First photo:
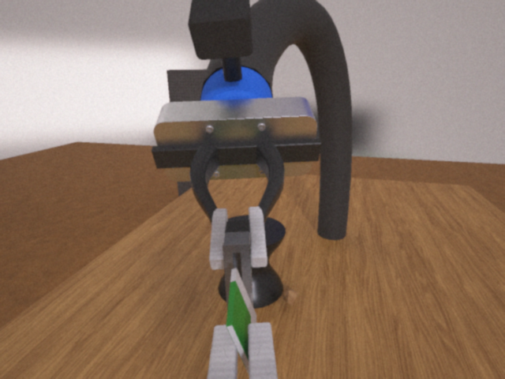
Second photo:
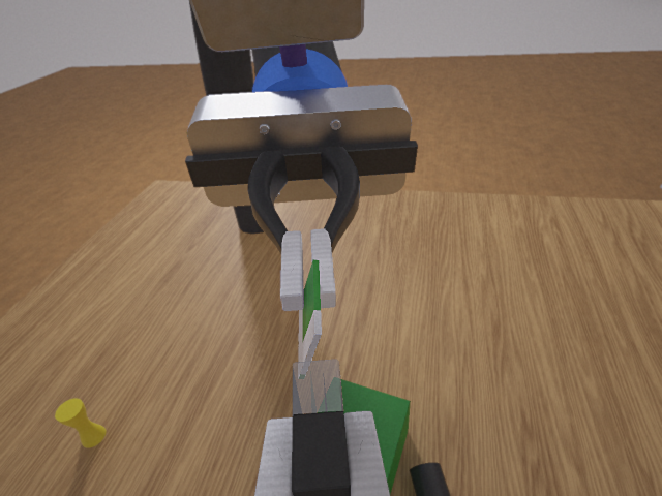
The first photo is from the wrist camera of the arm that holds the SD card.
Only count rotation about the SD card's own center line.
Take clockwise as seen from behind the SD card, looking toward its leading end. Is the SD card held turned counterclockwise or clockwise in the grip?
counterclockwise
